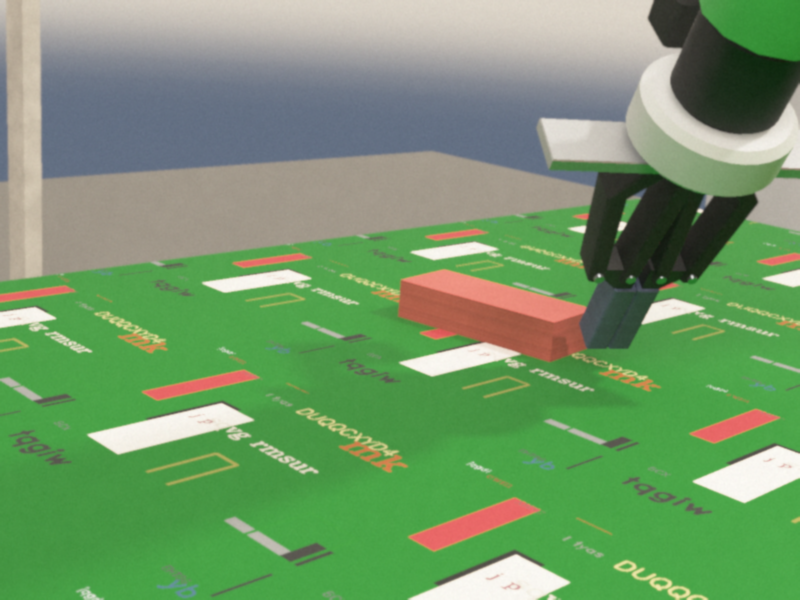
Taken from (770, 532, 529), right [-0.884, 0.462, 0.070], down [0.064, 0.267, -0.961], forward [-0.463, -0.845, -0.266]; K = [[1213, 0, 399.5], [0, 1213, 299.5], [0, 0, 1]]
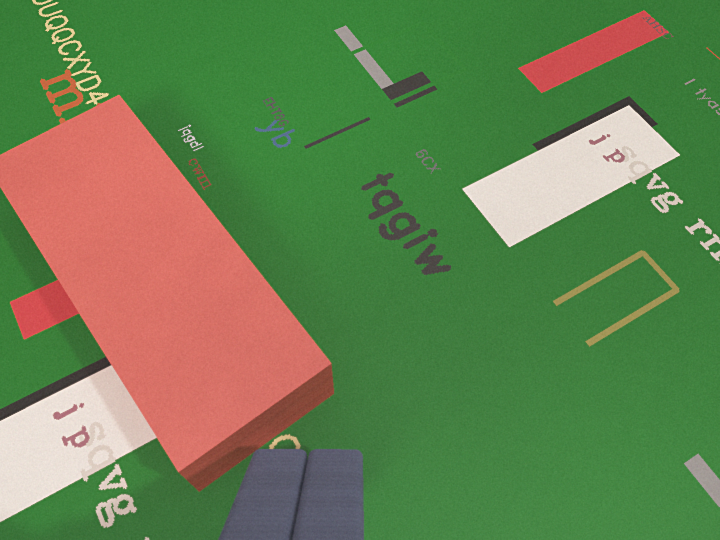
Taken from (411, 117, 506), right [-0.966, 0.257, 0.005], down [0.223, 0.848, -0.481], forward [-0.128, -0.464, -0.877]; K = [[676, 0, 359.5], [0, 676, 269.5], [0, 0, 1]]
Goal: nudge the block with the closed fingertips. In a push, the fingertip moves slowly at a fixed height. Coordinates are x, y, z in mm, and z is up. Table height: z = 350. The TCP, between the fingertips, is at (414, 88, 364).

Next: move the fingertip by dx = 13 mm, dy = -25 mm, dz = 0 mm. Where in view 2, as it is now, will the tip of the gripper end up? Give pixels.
(226, 390)

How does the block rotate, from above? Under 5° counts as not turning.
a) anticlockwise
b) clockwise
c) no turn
c

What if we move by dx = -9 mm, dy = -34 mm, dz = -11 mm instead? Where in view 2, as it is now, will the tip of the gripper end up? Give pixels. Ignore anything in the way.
(316, 345)

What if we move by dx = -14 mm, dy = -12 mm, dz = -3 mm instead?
(361, 420)
